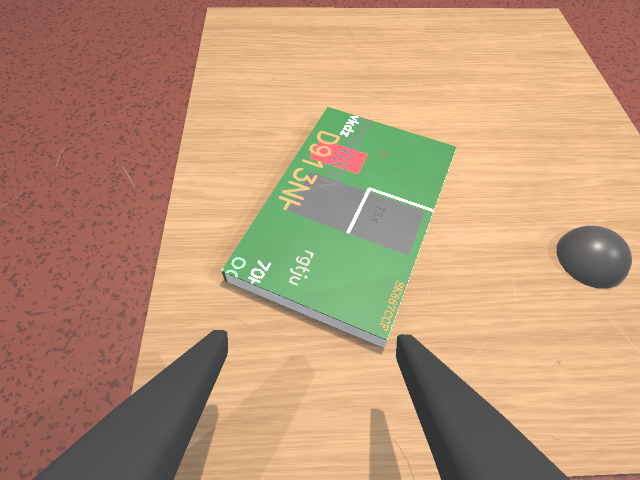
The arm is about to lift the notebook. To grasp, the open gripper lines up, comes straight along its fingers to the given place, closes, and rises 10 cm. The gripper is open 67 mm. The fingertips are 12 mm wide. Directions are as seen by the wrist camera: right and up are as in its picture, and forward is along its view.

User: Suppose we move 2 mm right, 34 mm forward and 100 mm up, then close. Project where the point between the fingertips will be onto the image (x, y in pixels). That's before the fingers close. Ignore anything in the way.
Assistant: (318, 117)

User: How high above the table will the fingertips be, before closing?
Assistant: 74 mm

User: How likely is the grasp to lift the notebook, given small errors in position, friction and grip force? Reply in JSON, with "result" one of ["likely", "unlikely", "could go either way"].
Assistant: {"result": "unlikely"}

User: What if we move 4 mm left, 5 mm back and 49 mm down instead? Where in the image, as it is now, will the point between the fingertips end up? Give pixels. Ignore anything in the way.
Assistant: (300, 475)
